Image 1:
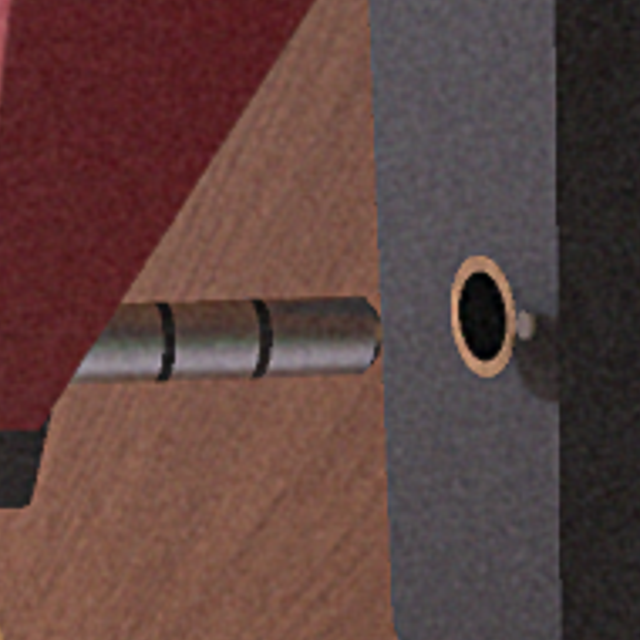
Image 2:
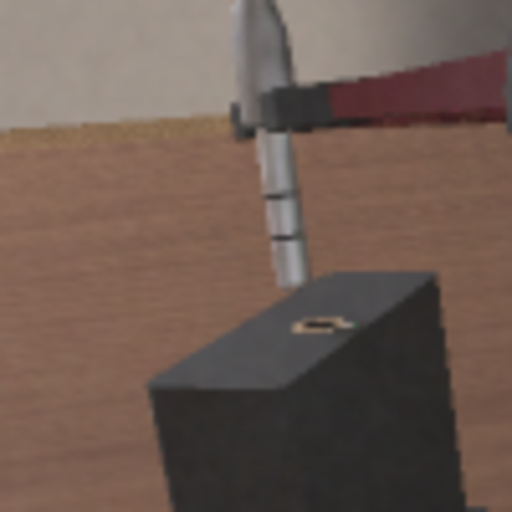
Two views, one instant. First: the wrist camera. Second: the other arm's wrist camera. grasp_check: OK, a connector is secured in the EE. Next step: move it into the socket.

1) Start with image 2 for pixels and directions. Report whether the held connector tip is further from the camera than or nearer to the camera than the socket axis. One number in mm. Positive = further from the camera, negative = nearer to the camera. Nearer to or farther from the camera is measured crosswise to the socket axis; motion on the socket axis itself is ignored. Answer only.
1
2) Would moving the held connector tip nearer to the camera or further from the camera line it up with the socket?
nearer
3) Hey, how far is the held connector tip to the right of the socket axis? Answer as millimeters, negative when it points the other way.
-3
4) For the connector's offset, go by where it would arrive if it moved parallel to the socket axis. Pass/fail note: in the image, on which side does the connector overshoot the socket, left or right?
Left
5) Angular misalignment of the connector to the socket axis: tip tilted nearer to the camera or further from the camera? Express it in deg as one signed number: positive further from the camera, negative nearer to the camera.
-6.3
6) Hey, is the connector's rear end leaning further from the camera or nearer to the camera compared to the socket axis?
further
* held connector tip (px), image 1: (370,335)
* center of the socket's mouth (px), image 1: (482,316)
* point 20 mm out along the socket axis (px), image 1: (230,352)
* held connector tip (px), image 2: (295,287)
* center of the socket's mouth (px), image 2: (318,325)
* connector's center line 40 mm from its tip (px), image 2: (263,65)
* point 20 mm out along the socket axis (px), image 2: (302,218)
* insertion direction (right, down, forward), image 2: [0.13, 0.95, 0.28]
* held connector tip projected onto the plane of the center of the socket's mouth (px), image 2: (301,326)
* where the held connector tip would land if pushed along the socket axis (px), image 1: (461,322)
